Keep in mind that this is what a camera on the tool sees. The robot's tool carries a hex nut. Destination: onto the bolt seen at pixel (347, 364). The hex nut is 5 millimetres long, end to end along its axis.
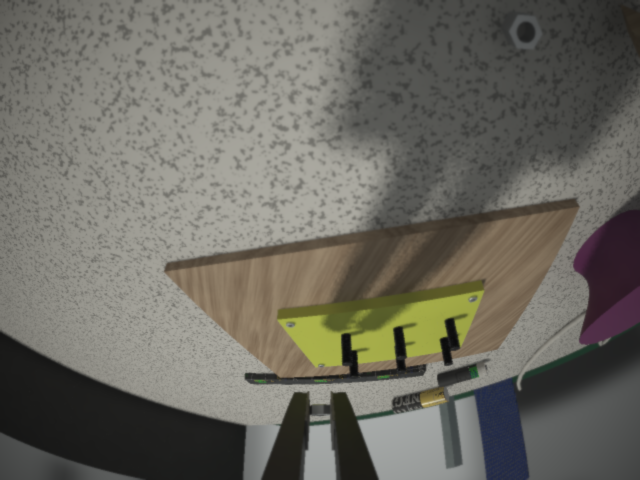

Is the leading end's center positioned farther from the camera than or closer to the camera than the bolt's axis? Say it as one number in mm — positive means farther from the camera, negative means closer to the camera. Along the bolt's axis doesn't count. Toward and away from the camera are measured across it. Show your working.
Leading end at [320, 405], bolt at [347, 364]
Gap along the axis ≈ 23.1 mm
Pushed straight on, it lands at [320, 362]
Its miss has a component of 3.0 px closer to the camera
Scale that way ≈ 0.59 px/mm
Offset = 3.0 / 0.59 = 5.1 mm
Final answer: -5.1
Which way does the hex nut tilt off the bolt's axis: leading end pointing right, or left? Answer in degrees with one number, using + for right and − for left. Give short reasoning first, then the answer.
Leading end at [320, 405]
10 mm back along its center line: [320, 424]
If it were straight, that would be at [320, 424]
The difference has a component of 0.0 px left
At about 2.09 px/mm, that's 0.0 / 2.09 = 0.0 mm
Its back end leans asin(0.0 / 10) = 0° that way
Final answer: 0
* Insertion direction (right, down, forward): [0.00, -0.75, 0.66]
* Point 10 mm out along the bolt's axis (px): [348, 382]
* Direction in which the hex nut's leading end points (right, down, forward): [0.00, -0.78, 0.63]
